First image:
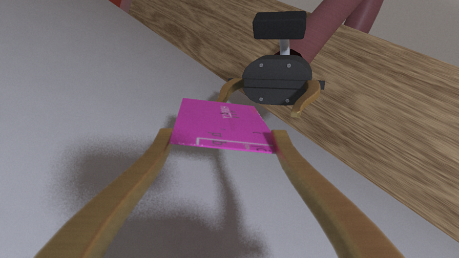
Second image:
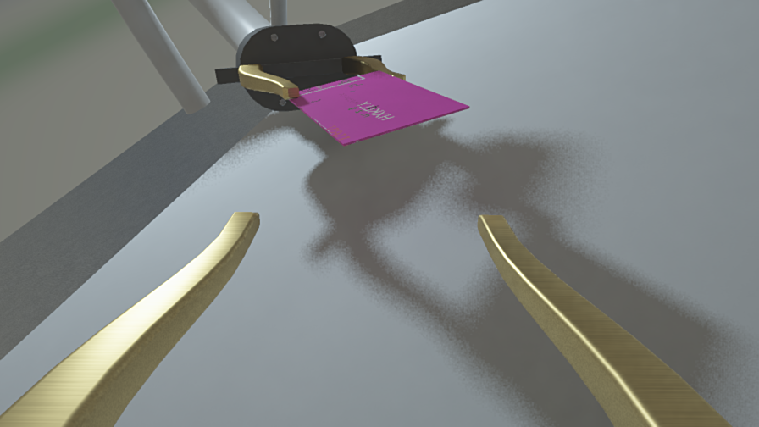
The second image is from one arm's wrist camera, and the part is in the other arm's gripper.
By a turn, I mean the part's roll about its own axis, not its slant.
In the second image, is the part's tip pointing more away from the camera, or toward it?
toward
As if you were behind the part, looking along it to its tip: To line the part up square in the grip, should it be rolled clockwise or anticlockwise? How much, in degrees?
7 degrees anticlockwise
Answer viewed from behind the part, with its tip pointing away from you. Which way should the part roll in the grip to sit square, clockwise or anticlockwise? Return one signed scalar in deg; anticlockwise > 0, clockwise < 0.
7
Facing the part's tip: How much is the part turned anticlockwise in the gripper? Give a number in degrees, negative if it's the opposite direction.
7
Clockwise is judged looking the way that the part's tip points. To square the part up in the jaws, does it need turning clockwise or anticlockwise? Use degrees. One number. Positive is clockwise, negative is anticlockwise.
-7
